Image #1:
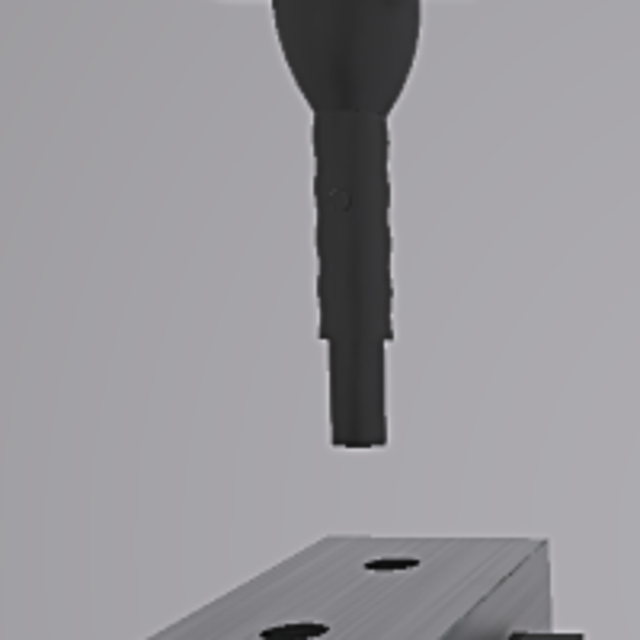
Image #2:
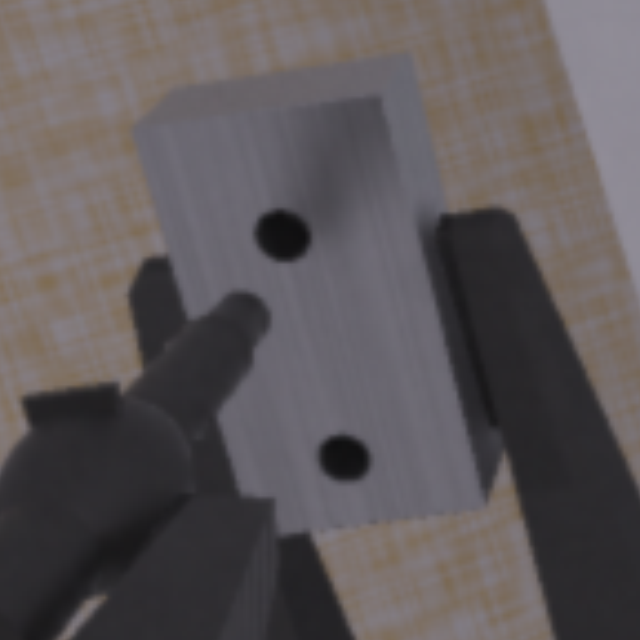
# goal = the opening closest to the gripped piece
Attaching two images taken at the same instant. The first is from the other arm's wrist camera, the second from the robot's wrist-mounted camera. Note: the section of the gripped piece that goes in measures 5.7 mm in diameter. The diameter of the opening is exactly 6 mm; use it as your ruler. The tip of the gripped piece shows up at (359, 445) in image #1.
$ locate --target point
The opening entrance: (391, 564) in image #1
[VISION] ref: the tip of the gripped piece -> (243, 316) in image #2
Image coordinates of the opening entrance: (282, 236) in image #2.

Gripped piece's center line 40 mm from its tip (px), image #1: (349, 64)
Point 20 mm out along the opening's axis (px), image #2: (233, 306)
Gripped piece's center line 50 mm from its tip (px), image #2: (79, 513)
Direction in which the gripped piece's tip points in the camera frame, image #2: [0.01, -0.34, 0.94]
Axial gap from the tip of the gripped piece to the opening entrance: 14.2 mm
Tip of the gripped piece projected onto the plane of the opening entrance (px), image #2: (278, 266)
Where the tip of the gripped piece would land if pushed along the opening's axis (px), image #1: (368, 571)
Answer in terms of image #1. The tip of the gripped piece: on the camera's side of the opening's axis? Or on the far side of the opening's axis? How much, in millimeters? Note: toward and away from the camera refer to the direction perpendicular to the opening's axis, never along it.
Camera's side, 2.7 mm
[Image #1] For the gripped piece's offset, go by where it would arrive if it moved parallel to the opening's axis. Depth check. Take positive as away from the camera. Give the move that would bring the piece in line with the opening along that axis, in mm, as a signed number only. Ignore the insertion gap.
+2.7
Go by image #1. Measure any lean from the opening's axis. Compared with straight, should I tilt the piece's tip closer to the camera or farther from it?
Farther from the camera.
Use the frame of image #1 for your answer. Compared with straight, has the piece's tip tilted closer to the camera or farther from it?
Closer to the camera.
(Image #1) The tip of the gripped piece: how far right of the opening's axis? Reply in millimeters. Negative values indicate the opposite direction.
-2.5
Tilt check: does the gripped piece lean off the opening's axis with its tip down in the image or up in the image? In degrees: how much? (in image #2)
Down, 4°
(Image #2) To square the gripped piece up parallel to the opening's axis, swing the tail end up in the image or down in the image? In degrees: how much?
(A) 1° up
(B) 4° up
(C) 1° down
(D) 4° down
D
